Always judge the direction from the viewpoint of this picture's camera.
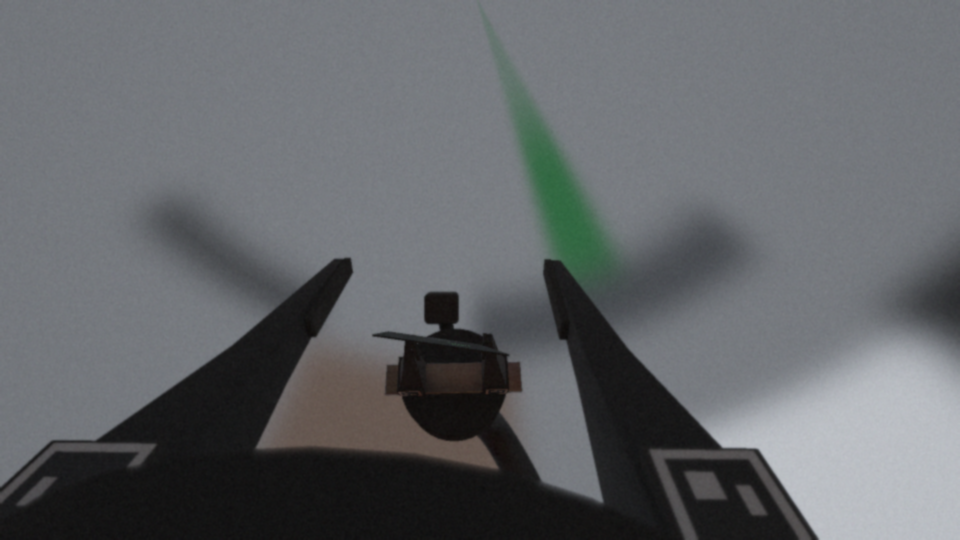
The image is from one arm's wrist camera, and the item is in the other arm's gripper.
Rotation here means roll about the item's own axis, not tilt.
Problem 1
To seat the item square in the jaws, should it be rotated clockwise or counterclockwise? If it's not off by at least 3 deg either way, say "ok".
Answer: counterclockwise
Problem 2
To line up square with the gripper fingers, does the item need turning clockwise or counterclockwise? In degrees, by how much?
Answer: counterclockwise, 10 deg
